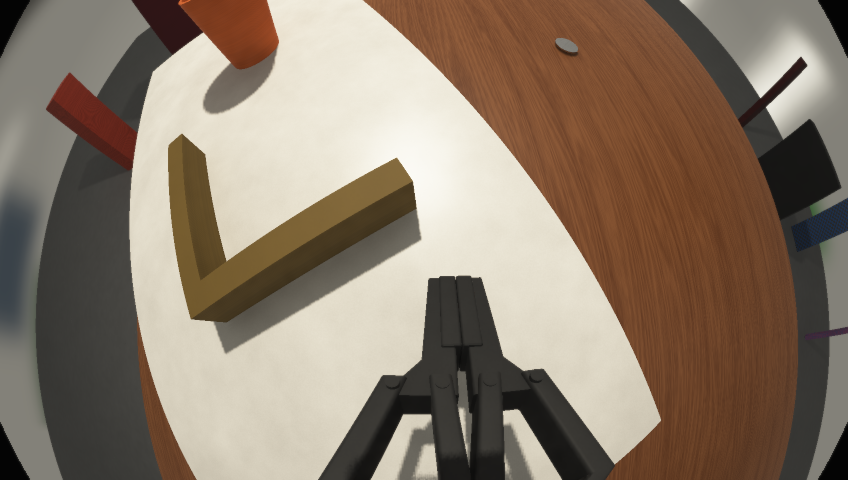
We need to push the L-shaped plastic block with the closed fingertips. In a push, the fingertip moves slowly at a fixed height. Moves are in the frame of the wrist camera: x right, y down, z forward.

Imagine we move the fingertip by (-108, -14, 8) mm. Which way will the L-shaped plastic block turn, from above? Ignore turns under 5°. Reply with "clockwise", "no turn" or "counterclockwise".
no turn

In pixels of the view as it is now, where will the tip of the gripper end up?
(251, 256)

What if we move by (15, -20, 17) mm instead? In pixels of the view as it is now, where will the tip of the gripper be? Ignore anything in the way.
(479, 245)

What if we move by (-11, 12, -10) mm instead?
(431, 321)
